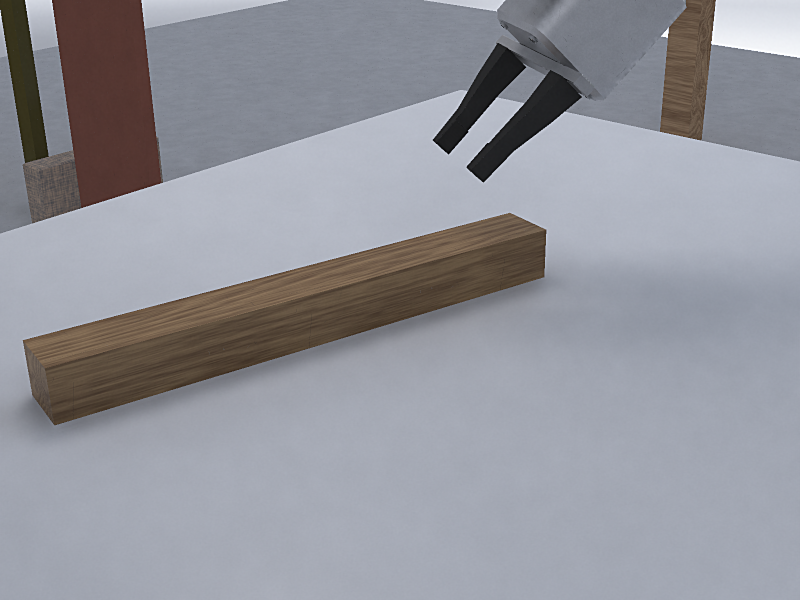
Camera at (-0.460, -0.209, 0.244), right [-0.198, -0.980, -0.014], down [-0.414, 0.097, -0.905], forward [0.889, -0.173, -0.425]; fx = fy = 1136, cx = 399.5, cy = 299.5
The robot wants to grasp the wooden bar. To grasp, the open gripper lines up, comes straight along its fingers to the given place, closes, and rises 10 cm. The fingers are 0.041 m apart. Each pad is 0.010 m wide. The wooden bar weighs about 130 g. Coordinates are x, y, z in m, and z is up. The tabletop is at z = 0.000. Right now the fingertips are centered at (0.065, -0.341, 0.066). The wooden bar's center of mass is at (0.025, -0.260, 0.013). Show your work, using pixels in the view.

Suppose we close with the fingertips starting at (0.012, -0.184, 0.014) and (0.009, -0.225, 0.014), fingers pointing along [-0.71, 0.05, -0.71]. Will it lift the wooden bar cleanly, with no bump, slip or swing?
Open fingertips: (146, 332) and (238, 326)
Their height above the table: 0.014 m
Way in: a finger hits the wooden bar at (239, 283).
Answer: No.
